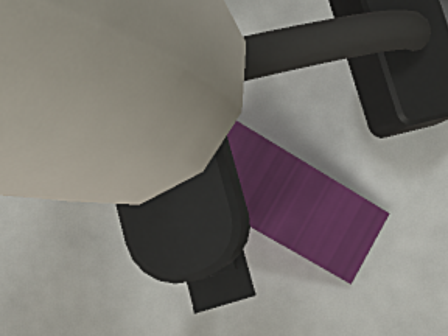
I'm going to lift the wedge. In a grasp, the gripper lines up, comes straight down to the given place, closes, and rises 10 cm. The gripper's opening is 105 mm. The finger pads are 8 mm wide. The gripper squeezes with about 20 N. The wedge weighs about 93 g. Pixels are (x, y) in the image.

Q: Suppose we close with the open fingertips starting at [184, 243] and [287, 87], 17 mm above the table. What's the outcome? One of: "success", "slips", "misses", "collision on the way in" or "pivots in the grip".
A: success
